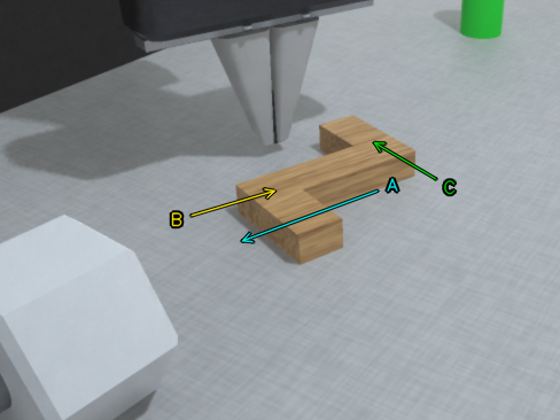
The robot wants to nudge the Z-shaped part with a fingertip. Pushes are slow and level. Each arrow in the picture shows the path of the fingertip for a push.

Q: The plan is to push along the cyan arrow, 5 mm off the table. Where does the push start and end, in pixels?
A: From [377, 190] to [242, 240]

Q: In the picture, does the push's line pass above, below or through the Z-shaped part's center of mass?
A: Below it

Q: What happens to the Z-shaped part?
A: It slides, and turns clockwise by about 20° (seen from above).
